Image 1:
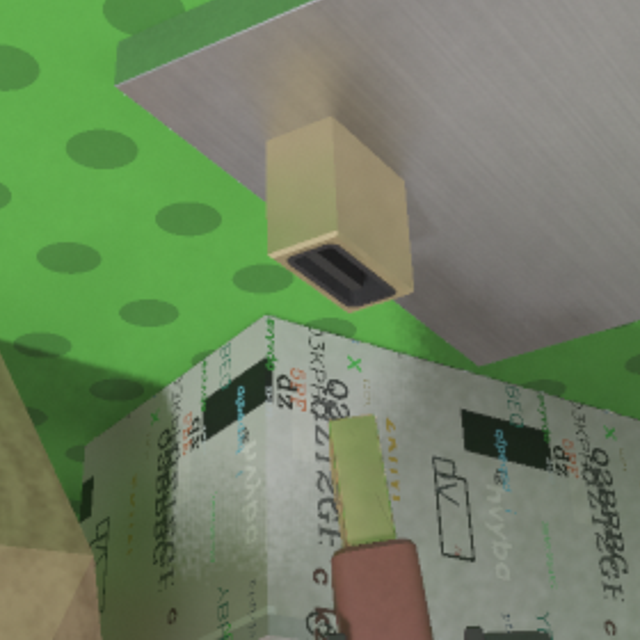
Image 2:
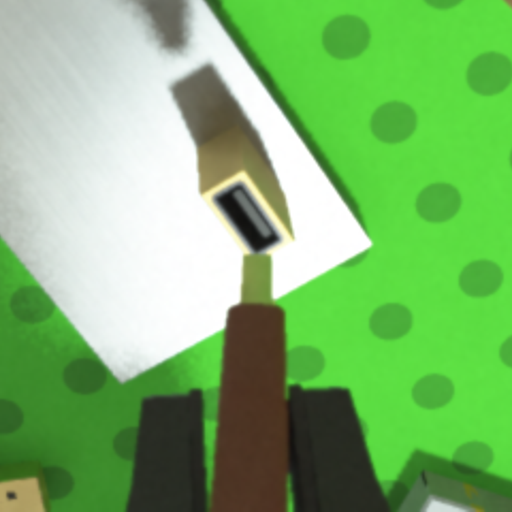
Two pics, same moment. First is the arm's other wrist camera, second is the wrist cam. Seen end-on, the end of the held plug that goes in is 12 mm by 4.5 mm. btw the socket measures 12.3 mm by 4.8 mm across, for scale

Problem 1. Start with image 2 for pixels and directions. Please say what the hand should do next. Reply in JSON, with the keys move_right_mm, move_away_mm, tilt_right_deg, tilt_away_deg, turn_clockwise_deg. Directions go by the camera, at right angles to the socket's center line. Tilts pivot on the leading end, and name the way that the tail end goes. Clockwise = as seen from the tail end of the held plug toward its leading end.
{"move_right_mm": 0.0, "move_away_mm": 0.1, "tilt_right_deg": 6, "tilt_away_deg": 2, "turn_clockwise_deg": -31}
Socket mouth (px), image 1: (342, 276)
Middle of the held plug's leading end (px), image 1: (351, 439)
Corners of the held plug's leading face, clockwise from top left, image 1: (327, 419), (374, 412), (373, 458), (329, 464)
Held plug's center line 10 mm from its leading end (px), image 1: (368, 543)
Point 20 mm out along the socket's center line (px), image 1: (352, 462)
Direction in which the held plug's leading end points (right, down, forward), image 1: [-0.15, -0.77, 0.62]
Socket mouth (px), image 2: (248, 219)
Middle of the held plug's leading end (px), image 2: (257, 290)
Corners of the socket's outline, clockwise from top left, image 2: (214, 197), (240, 182), (281, 239), (255, 254)
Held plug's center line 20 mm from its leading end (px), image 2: (254, 393)
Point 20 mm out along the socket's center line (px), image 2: (259, 301)
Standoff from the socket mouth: 18 mm
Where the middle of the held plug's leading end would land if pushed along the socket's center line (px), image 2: (247, 218)
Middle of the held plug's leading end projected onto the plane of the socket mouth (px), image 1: (343, 276)
